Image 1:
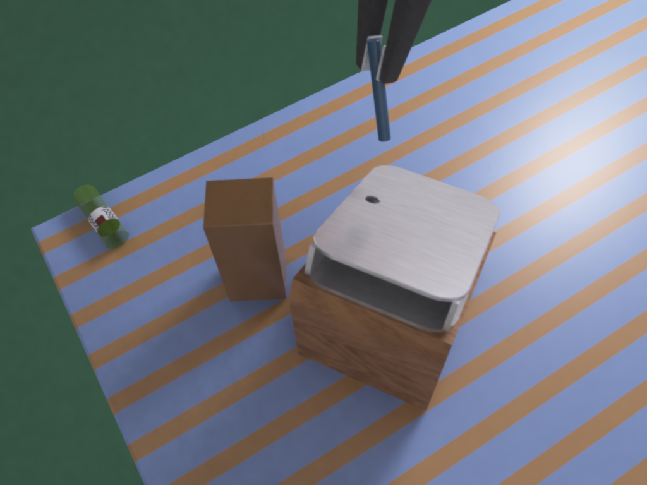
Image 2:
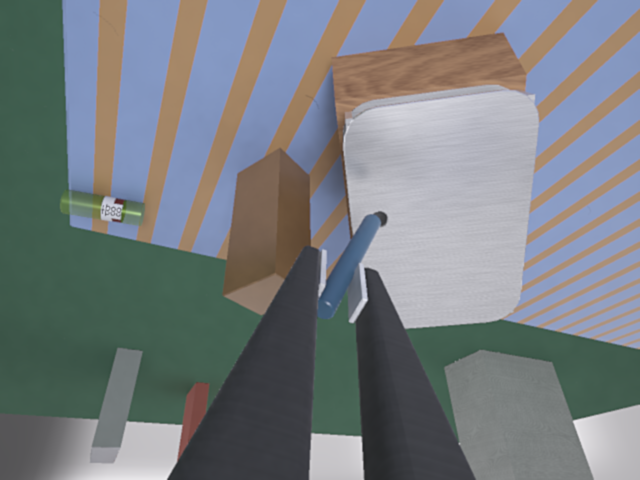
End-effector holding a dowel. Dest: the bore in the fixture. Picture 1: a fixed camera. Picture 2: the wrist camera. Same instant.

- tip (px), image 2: (372, 221)
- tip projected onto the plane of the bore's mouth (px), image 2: (367, 194)
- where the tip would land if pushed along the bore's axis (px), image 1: (372, 187)
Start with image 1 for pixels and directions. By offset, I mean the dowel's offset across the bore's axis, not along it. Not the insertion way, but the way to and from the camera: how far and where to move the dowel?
14 mm closer to the camera
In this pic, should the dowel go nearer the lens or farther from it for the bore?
Nearer
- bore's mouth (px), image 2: (379, 220)
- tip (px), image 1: (384, 139)
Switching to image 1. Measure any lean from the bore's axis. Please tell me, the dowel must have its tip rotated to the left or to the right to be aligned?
To the left.
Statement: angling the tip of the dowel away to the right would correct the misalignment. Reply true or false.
false
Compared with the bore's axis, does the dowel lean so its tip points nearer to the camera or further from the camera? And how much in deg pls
2 degrees nearer
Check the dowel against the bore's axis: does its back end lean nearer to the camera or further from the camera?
further
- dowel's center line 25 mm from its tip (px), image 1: (379, 94)
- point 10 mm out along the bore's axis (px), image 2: (381, 229)
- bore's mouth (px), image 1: (372, 199)
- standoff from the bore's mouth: 30 mm
